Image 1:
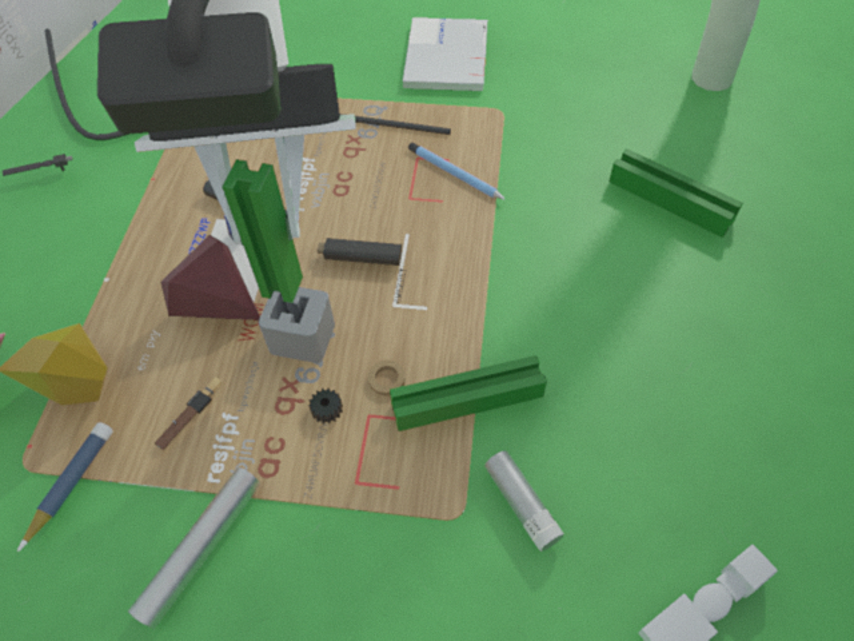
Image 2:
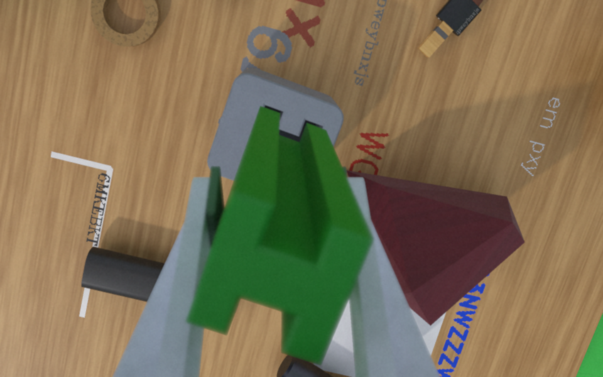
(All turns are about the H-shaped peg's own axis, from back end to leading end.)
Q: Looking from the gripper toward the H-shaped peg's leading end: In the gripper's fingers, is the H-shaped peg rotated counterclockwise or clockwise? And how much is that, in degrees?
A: clockwise, 20 degrees
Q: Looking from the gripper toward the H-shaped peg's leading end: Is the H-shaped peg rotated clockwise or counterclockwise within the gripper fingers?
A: clockwise
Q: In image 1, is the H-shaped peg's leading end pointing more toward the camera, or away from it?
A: away
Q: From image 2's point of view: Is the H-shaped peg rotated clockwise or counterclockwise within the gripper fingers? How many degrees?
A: clockwise, 20 degrees
